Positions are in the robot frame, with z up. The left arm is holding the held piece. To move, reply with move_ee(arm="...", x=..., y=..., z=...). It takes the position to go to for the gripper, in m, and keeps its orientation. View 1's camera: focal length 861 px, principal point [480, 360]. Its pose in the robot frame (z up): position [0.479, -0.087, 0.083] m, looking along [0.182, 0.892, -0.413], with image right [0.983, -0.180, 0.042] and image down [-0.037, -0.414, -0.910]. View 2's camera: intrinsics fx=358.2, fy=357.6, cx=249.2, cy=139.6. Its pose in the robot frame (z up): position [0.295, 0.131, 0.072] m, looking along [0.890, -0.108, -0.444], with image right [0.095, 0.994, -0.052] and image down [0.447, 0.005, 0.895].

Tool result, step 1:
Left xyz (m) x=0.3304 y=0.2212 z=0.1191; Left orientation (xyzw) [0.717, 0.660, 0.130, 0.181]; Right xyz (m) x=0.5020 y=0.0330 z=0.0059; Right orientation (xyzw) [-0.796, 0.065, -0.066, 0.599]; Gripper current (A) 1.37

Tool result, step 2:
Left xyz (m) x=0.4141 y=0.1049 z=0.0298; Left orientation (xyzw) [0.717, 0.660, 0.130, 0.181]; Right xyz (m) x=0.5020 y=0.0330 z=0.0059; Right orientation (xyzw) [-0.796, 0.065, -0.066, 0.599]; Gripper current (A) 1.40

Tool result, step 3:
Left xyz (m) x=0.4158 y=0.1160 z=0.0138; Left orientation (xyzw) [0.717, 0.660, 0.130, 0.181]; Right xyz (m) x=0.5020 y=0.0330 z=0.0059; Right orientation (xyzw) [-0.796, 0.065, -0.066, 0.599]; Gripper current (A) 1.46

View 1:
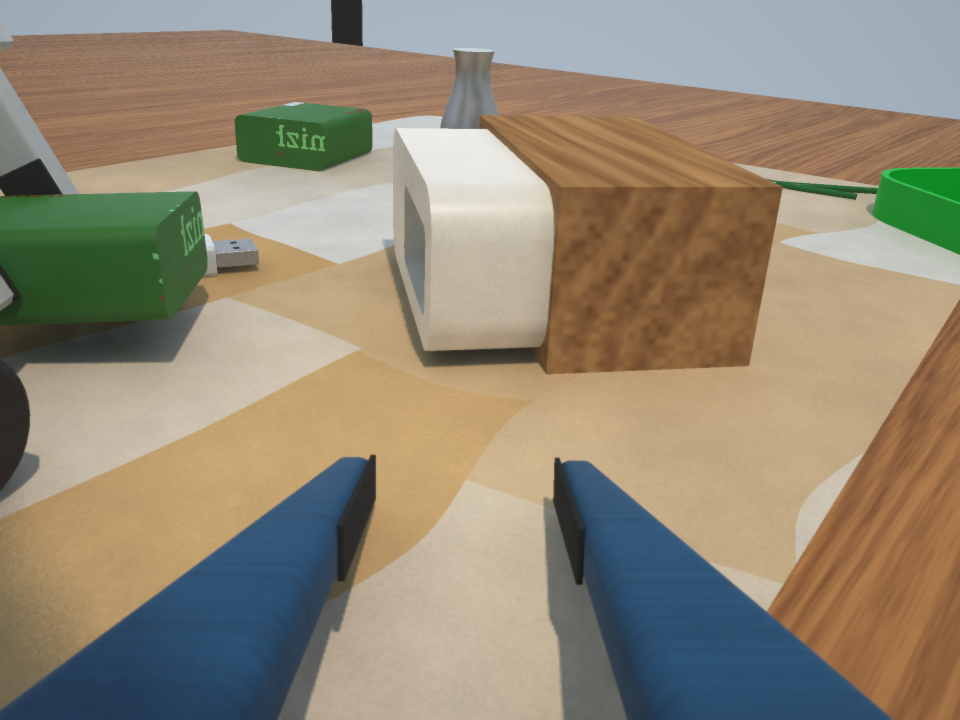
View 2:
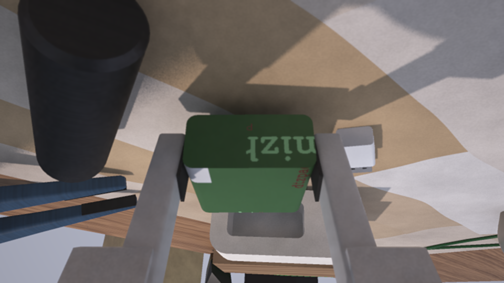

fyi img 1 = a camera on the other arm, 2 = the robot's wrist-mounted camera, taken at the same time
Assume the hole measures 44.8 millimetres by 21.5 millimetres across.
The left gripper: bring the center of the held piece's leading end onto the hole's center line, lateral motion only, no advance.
move_ee(arm="left", x=0.4158, y=0.1199, z=0.0129)

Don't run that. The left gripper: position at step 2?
x=0.4141 y=0.1049 z=0.0298

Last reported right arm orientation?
[-0.796, 0.065, -0.066, 0.599]

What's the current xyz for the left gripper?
x=0.4158 y=0.1160 z=0.0138
